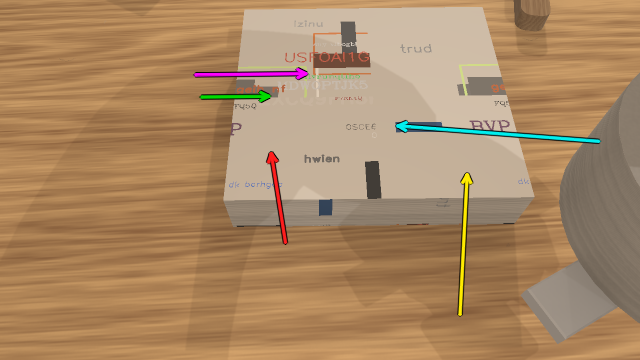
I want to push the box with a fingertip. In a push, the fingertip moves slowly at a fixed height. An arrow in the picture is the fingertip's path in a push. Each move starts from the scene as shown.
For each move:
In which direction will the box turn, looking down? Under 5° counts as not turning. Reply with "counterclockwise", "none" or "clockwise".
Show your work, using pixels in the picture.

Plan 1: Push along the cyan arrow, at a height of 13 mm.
Center of mass: [368, 107]
Path: [598, 141] to [398, 125]
Looking along the push, its line passes 10 mm left of the center of mass.
Pushing on the left turns it clockwise.
Answer: clockwise

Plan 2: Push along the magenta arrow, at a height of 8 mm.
Center of mass: [368, 107]
Path: [195, 74] to [305, 73]
Looking along the push, its line passes 30 mm left of the center of mass.
Pushing on the left turns it clockwise.
Answer: clockwise

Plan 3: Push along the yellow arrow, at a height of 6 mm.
Center of mass: [368, 107]
Path: [460, 314] to [467, 174]
Looking along the push, its line passes 56 mm right of the center of mass.
Pushing on the right turns it counterclockwise.
Answer: counterclockwise
